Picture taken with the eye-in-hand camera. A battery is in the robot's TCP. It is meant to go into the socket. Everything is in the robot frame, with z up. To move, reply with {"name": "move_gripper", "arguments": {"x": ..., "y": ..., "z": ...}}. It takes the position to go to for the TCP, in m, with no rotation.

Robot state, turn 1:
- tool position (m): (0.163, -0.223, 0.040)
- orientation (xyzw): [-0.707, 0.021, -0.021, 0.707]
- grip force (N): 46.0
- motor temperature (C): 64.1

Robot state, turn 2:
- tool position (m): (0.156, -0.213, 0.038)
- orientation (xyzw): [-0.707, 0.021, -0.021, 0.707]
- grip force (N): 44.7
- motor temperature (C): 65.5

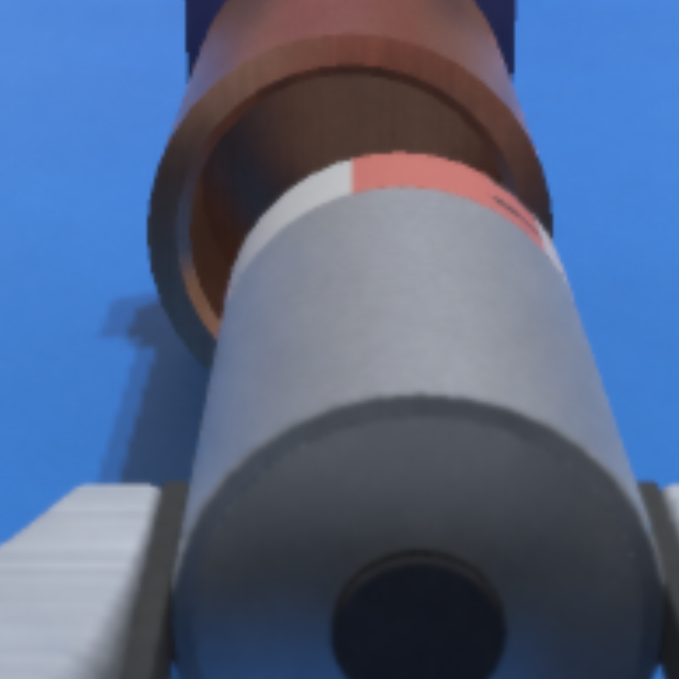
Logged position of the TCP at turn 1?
(0.163, -0.223, 0.040)
